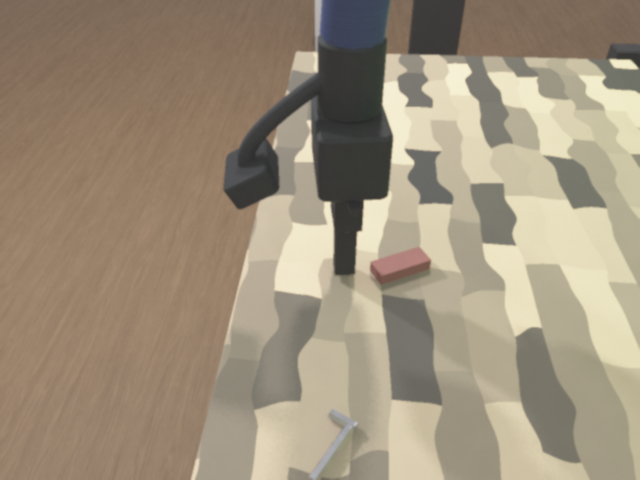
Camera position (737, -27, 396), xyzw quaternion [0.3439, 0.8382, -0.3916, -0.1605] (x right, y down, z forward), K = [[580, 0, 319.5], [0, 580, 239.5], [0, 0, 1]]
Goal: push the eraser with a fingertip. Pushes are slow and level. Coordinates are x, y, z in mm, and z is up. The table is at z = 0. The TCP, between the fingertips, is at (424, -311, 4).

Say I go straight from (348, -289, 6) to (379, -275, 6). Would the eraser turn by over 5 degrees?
Yes
